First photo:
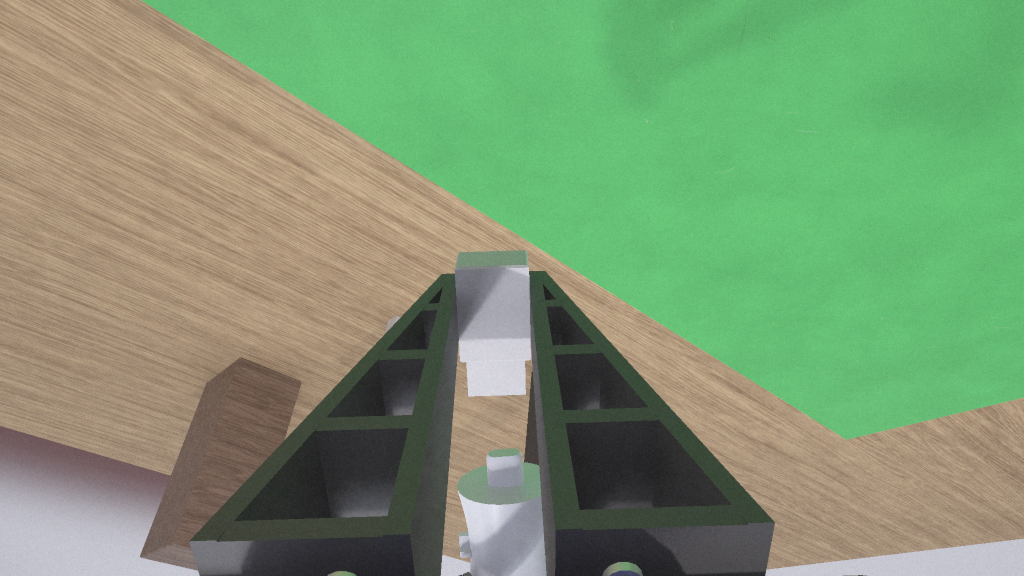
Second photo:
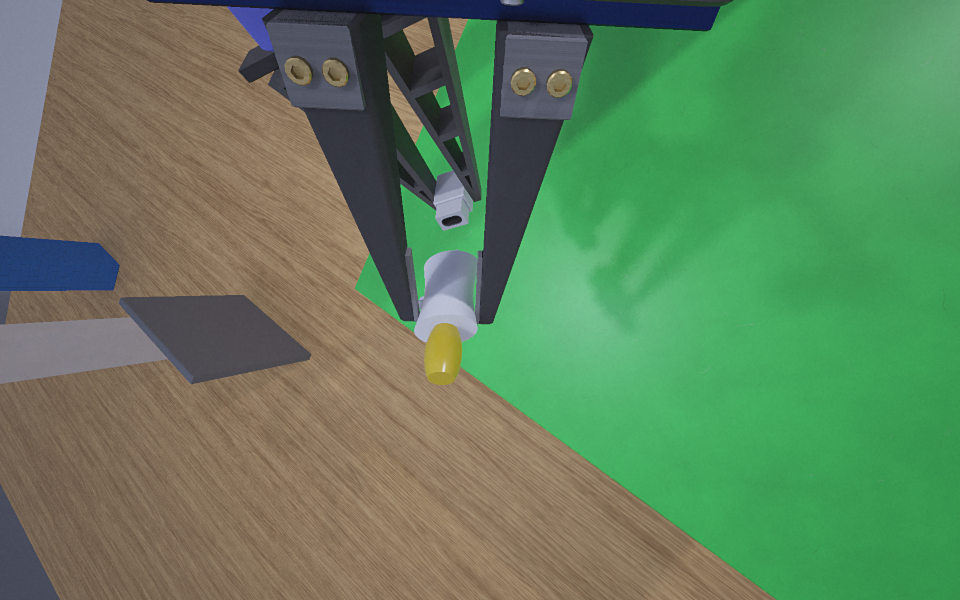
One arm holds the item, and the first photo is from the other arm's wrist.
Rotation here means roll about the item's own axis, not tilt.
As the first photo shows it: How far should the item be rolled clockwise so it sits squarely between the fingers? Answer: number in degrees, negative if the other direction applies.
-22

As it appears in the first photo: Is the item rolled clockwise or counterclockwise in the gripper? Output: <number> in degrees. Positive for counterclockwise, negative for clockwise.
-22

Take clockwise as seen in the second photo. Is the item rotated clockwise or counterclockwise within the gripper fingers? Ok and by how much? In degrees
counterclockwise, 22°
